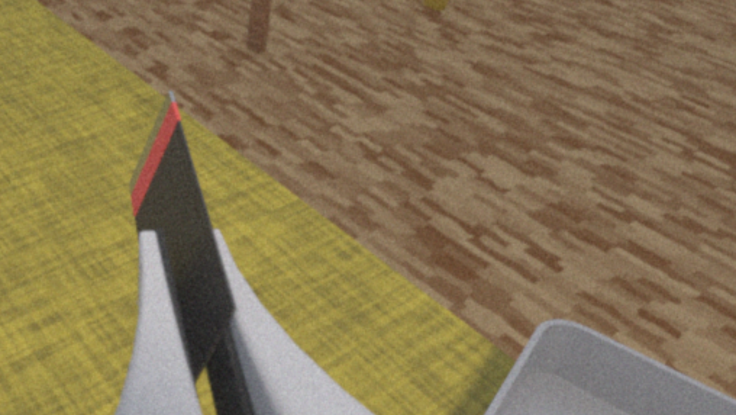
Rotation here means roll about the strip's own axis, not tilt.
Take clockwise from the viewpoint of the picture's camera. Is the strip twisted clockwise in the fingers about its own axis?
Yes
